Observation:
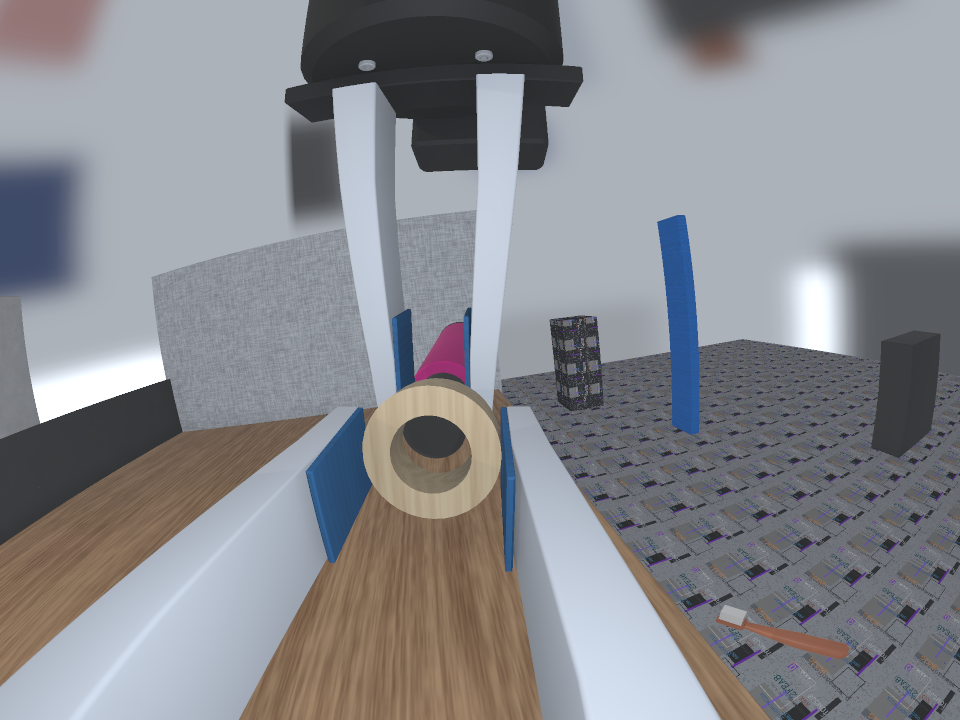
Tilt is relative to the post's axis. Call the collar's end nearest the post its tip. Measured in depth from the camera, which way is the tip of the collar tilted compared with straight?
Away from the camera

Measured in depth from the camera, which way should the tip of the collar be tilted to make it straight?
Toward the camera

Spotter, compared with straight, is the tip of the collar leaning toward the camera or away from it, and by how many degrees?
Away from the camera, 10°

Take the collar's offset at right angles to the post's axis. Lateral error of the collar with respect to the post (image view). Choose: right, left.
Right

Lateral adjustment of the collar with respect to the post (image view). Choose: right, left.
Left

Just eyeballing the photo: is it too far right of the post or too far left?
It's too far right.

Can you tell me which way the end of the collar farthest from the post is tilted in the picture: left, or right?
Left
